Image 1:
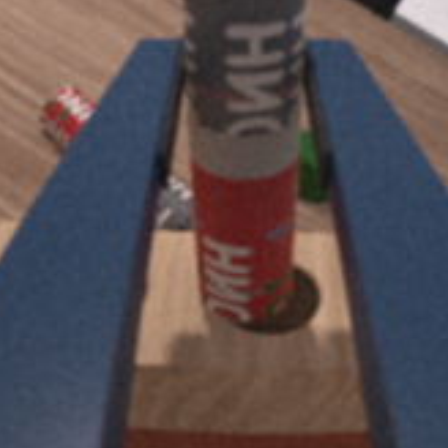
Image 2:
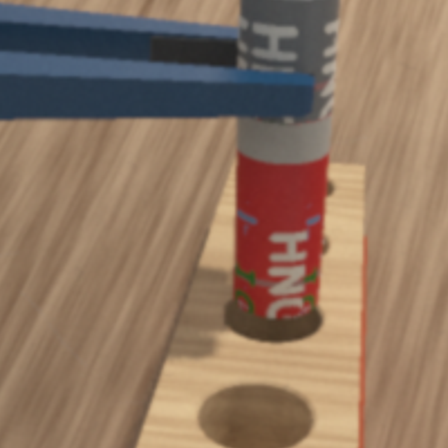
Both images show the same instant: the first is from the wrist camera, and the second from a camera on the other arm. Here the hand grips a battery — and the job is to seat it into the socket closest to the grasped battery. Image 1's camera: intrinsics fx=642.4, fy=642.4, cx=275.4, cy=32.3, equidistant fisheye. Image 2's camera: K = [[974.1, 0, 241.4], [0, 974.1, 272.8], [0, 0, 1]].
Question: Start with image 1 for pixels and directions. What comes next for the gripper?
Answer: Move the battery 5 mm right. Then guide it straight in.
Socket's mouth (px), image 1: x=269, y=293
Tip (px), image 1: x=245, y=288
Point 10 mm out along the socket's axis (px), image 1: x=270, y=258
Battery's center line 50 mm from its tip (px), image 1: x=244, y=60
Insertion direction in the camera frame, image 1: [-0.02, 0.91, 0.40]
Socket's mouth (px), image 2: x=273, y=315
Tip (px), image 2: x=275, y=297
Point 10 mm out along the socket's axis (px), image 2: x=275, y=273
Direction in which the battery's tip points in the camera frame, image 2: [-0.02, 0.88, 0.48]
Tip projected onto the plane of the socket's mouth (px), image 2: x=275, y=303
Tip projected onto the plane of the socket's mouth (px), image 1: x=245, y=293
